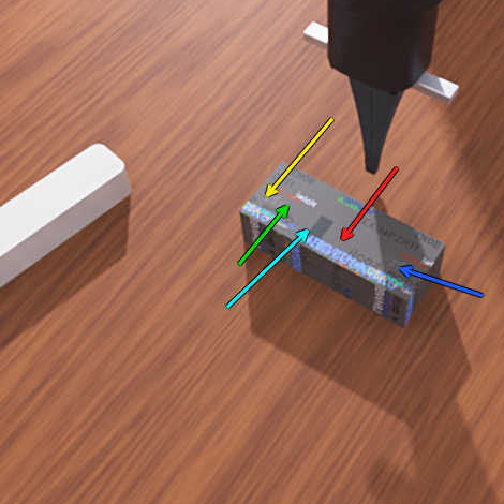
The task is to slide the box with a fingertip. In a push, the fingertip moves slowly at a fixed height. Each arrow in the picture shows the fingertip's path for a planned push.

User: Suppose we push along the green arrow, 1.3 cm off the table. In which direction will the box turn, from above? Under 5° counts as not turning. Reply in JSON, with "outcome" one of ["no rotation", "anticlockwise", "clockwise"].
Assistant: {"outcome": "clockwise"}
